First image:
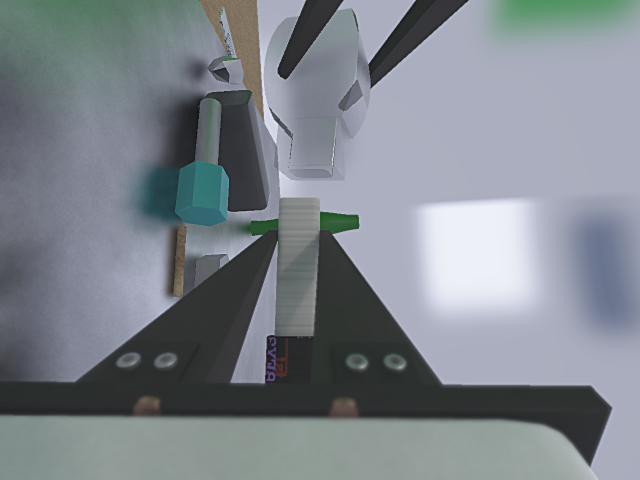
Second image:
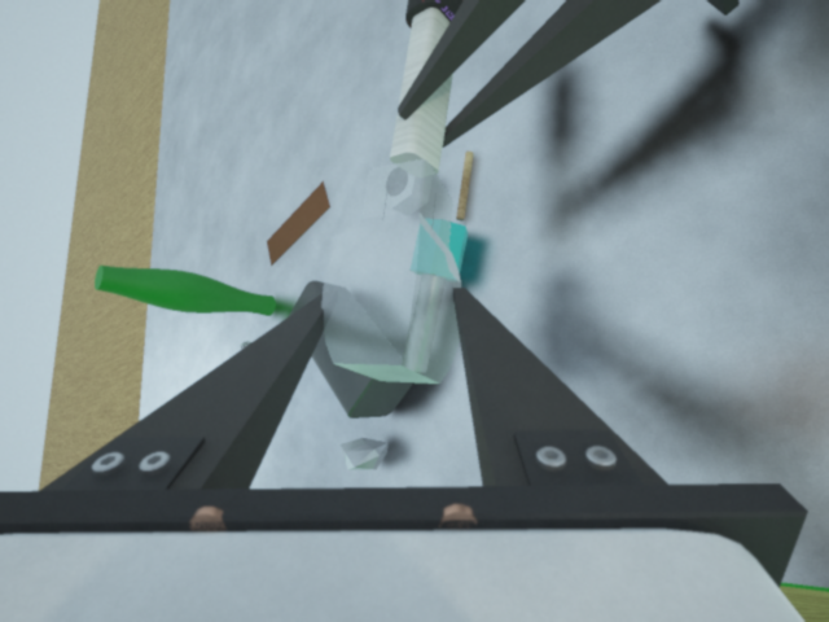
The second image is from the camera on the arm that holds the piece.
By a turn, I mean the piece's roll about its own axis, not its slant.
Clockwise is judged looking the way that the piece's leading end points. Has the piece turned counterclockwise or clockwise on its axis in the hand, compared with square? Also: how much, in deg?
counterclockwise, 22°
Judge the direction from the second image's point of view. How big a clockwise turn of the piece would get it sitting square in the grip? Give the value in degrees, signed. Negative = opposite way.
22
